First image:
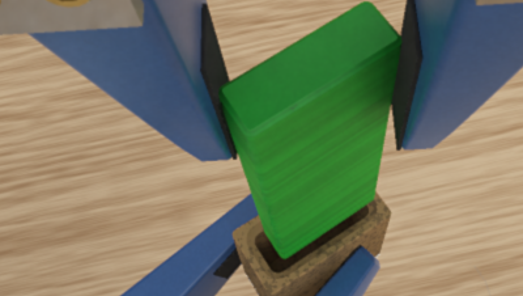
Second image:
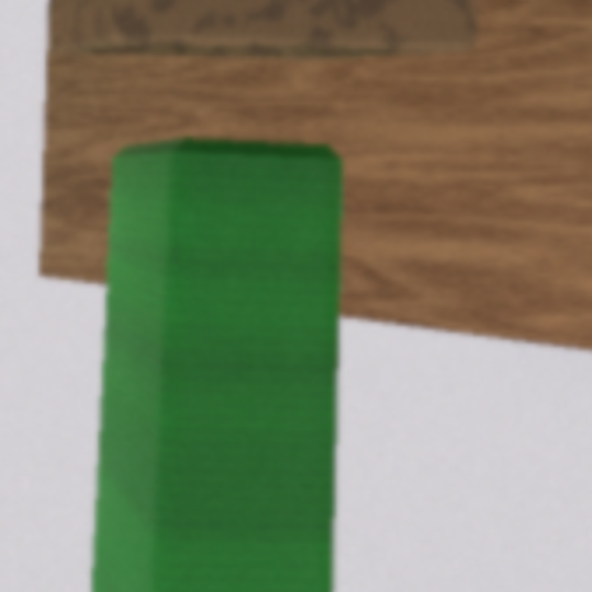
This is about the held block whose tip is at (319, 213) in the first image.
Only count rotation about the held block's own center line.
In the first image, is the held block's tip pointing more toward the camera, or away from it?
away

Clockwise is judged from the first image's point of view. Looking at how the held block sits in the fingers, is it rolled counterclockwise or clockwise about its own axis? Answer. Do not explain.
counterclockwise

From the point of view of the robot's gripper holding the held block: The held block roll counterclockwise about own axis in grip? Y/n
yes
